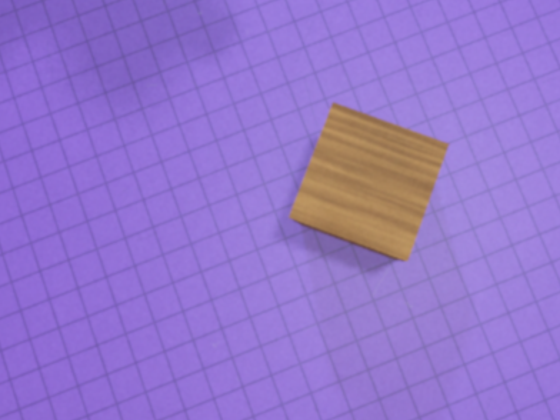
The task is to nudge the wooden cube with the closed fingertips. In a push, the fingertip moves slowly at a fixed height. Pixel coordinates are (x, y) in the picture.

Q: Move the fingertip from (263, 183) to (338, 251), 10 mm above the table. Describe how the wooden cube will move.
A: It slides, and turns counterclockwise by about 40° (seen from above).
